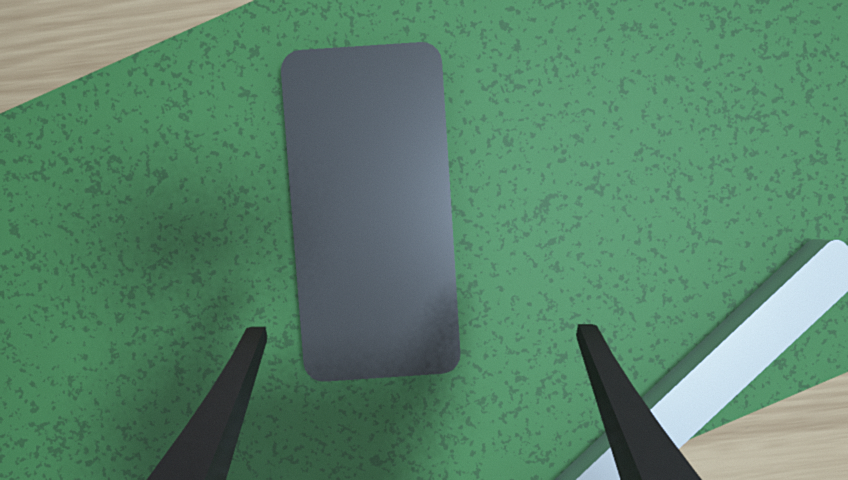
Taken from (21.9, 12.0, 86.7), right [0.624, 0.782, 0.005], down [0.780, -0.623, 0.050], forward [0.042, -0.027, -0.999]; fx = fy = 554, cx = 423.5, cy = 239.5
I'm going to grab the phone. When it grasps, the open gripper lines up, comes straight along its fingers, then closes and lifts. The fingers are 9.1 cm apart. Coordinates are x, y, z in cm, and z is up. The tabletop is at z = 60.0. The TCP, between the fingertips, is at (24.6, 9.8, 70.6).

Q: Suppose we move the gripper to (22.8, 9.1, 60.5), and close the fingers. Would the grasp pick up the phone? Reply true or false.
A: true
